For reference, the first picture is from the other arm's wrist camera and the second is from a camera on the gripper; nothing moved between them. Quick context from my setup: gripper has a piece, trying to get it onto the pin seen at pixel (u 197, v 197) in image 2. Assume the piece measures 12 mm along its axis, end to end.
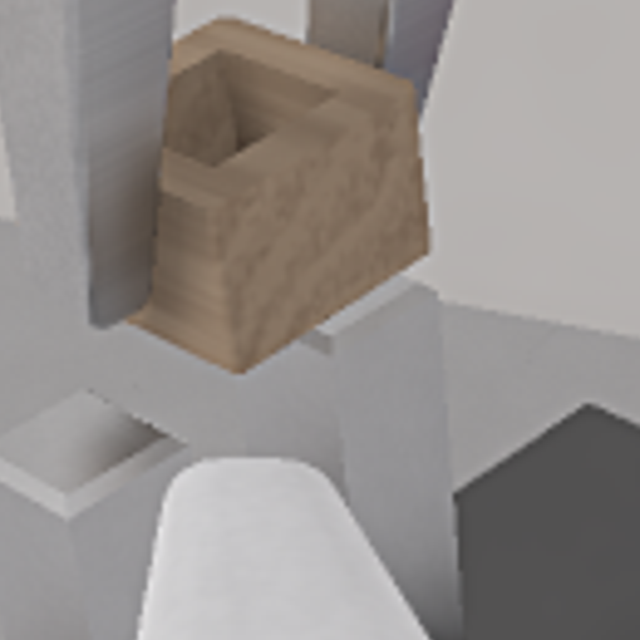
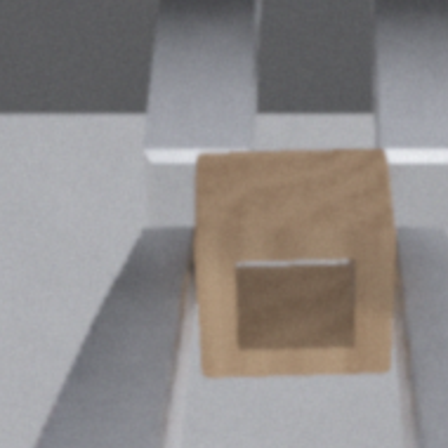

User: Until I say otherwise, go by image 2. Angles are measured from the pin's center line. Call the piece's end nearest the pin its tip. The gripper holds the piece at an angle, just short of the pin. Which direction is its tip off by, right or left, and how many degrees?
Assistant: Left, 2 degrees

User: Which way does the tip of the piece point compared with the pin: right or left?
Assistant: Left

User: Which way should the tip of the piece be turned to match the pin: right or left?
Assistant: Right

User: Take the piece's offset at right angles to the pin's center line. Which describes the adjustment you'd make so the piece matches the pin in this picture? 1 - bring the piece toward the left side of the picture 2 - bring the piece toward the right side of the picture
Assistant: 1

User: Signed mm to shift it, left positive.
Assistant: 9.1 mm

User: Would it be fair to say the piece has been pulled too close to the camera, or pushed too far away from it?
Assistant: pulled

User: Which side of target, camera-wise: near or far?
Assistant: Near.
